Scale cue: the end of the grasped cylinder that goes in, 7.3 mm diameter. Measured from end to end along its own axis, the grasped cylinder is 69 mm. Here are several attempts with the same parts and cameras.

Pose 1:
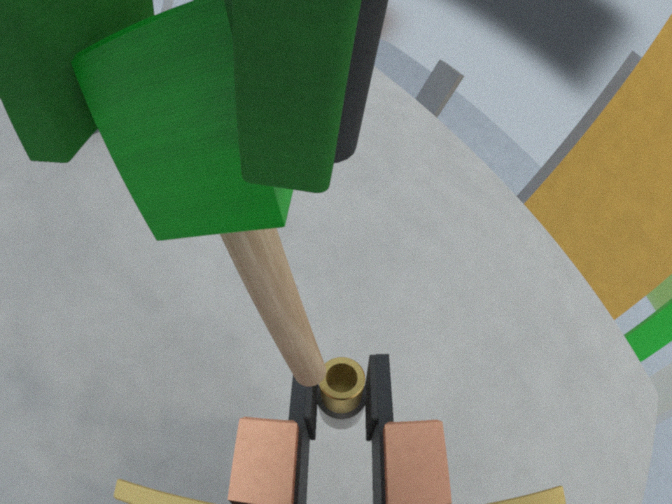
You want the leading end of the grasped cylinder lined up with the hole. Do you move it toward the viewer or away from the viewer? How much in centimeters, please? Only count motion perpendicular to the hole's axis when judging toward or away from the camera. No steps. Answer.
away, 0.19 cm
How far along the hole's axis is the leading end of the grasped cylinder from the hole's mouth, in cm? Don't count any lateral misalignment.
1.15 cm

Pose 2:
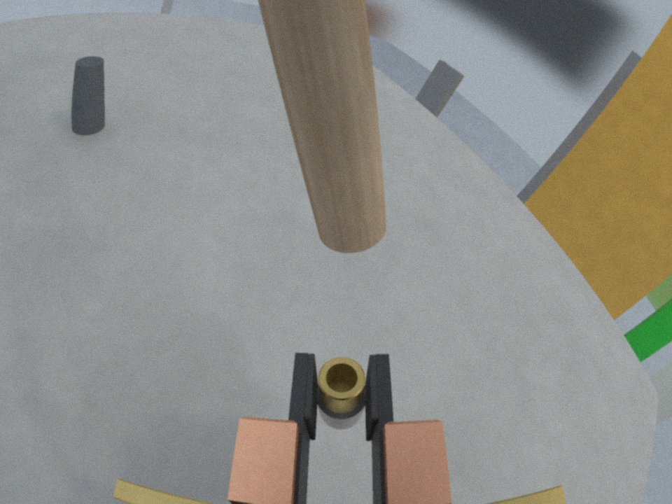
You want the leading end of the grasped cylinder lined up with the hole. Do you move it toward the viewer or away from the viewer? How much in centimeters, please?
away, 0.37 cm
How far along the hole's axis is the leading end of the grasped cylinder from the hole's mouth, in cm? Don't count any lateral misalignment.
5.73 cm

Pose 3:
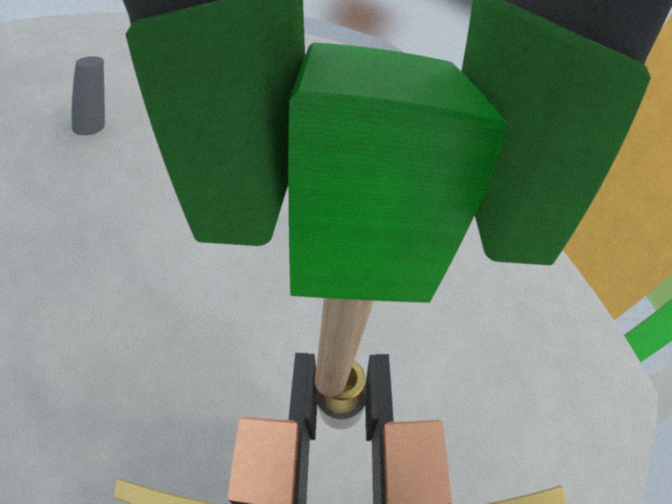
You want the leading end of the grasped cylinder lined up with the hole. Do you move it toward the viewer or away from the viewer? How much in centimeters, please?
away, 0.28 cm
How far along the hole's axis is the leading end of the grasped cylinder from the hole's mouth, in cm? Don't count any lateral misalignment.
0.51 cm
